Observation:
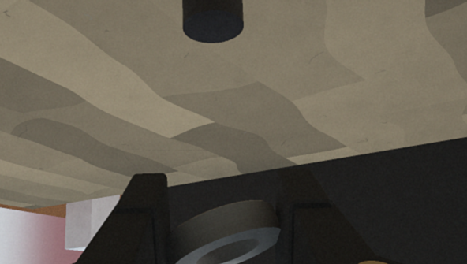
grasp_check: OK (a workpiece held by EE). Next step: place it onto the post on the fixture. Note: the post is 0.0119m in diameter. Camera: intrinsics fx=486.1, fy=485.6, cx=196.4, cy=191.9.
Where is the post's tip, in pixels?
(213, 27)

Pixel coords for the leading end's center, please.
(218, 226)

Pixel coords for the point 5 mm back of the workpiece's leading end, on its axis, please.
(225, 247)

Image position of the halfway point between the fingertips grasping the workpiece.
(222, 225)

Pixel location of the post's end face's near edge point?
(212, 10)

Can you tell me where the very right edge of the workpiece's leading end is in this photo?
(272, 209)

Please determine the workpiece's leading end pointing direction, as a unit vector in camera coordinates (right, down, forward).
[-0.31, -0.87, 0.37]

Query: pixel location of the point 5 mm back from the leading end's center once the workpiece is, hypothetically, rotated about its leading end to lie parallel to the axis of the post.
(219, 249)

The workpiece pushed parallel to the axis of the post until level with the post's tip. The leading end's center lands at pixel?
(214, 78)

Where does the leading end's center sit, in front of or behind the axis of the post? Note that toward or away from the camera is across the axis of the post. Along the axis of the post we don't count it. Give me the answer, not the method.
Behind

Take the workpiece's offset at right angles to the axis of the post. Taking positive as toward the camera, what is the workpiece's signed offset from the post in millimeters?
-22 mm

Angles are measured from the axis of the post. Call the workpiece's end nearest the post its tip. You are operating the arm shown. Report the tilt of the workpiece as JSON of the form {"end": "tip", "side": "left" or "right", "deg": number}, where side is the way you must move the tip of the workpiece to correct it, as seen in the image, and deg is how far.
{"end": "tip", "side": "right", "deg": 18}

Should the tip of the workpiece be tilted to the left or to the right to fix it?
The tip should be tilted to the right.

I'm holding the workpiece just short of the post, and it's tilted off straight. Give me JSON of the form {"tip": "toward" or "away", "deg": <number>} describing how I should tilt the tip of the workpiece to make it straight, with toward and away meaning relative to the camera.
{"tip": "toward", "deg": 10}

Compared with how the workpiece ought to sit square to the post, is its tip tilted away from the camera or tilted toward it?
Away from the camera
